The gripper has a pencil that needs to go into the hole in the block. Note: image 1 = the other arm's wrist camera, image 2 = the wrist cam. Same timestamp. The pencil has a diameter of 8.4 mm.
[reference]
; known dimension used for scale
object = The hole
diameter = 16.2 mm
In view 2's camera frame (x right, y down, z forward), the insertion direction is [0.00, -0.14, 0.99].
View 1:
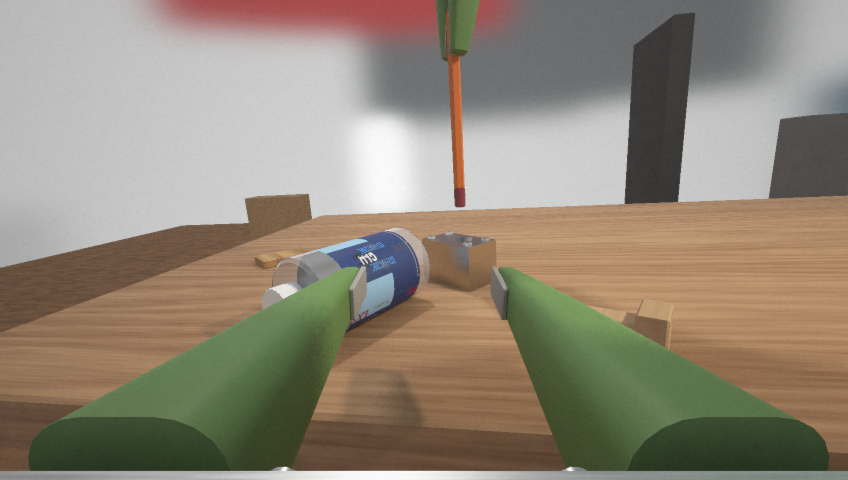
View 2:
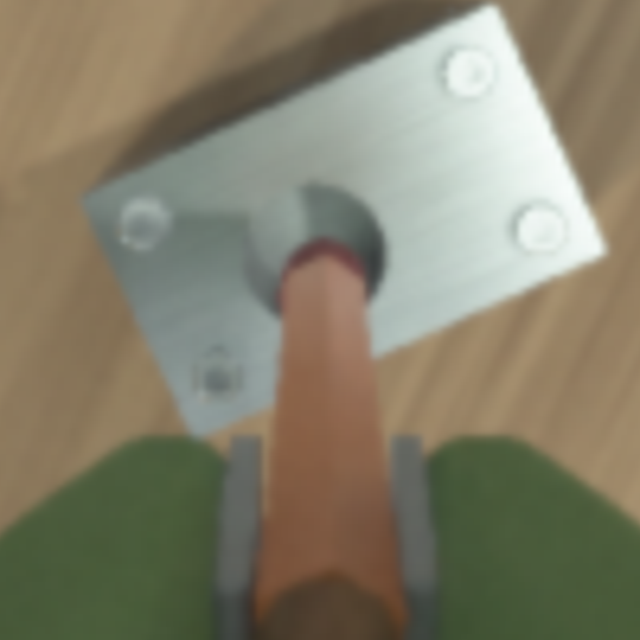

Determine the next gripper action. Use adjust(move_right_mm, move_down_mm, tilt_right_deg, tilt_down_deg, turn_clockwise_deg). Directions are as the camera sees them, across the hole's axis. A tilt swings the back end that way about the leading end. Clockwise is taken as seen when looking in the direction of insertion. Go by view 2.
adjust(-0.9, 1.1, 0, 0, 0)
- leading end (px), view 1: [460, 206]
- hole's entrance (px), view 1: [463, 239]
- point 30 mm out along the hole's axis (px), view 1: [461, 200]
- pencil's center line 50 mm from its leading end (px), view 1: [457, 137]
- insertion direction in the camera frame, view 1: [0.06, 0.97, 0.23]
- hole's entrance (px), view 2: [314, 256]
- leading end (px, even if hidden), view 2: [322, 277]
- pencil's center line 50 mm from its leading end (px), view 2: [323, 362]
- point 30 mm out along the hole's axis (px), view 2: [313, 295]
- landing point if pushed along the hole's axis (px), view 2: [323, 246]
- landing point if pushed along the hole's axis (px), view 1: [461, 239]
